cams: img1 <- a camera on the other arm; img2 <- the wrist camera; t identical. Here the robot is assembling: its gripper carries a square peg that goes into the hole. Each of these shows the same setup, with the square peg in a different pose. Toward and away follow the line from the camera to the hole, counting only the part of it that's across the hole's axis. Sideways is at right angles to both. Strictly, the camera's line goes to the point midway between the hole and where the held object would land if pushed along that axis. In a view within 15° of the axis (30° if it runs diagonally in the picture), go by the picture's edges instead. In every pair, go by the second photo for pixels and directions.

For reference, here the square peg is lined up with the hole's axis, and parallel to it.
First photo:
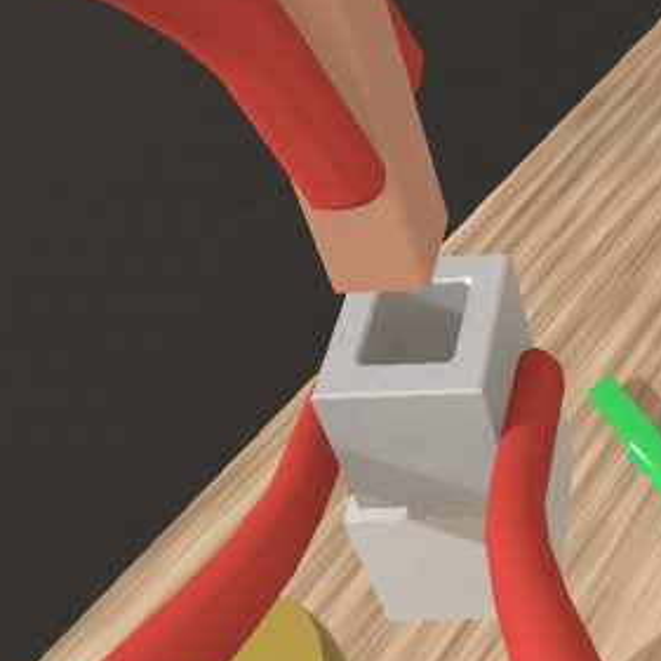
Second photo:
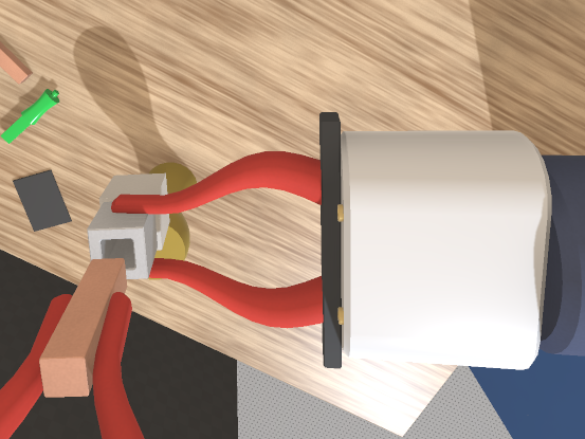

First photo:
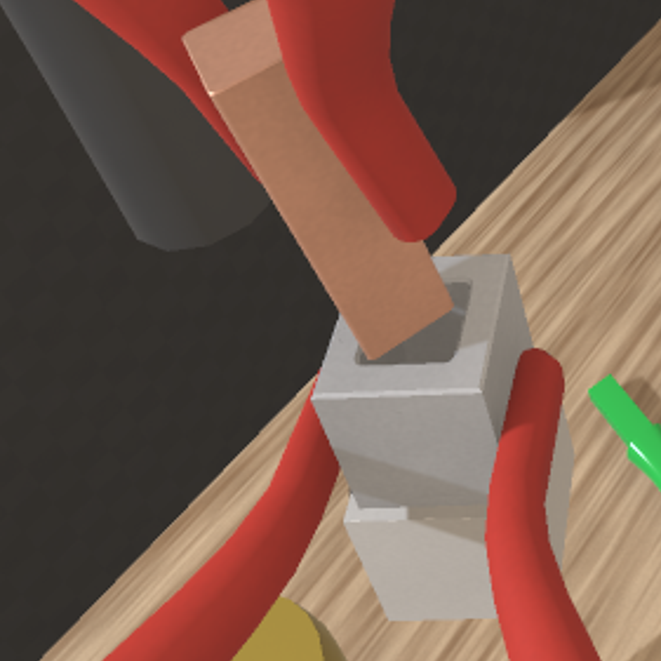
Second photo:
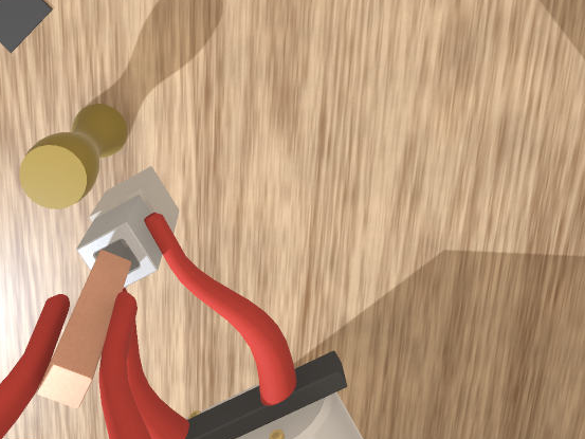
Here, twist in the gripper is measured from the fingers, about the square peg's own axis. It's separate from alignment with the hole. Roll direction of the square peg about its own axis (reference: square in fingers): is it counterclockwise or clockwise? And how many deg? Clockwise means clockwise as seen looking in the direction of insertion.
28° clockwise
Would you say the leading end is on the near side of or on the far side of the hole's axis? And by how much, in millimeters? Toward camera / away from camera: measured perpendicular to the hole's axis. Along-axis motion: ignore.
1.3 mm to the far side
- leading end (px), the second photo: (110, 267)
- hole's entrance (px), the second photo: (116, 260)

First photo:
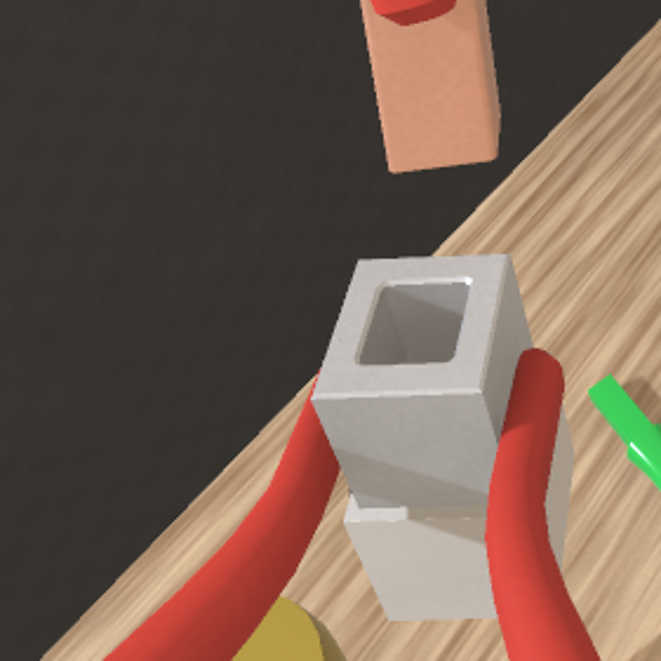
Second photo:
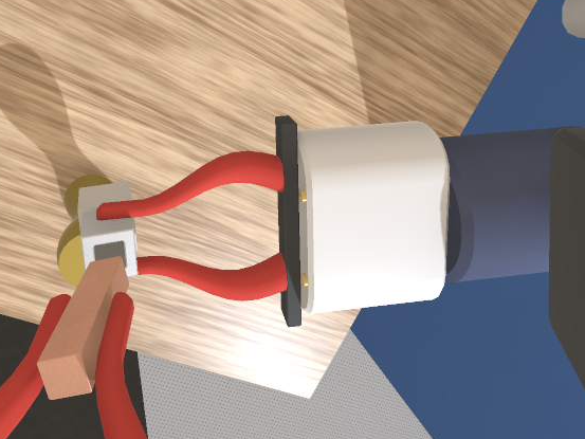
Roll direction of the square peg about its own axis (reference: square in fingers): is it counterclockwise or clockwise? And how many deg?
10° counterclockwise
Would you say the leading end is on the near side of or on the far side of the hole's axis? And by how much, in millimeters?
9.1 mm to the near side
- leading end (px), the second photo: (109, 273)
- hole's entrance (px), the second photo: (110, 257)
